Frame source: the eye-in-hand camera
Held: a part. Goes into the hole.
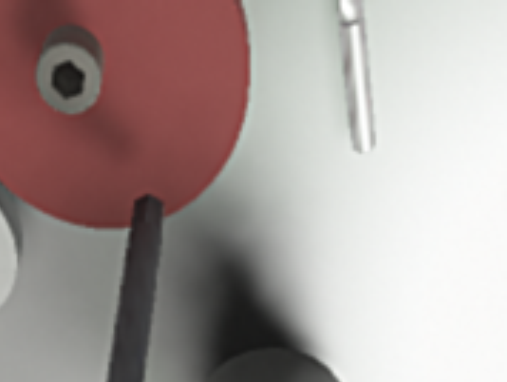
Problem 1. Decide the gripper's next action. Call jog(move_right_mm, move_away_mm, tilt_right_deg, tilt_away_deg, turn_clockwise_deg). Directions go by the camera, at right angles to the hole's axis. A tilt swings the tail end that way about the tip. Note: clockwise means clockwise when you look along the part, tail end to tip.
jog(-22.8, -21.0, -1, -11, 13)

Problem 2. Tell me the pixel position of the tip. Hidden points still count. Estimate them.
(149, 206)

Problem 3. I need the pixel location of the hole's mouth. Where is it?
(67, 80)

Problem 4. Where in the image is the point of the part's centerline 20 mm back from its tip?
(141, 267)

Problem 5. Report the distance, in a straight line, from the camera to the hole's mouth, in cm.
25.4 cm

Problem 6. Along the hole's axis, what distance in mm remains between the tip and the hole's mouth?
2.7 mm

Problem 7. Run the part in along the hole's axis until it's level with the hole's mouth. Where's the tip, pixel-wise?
(150, 201)
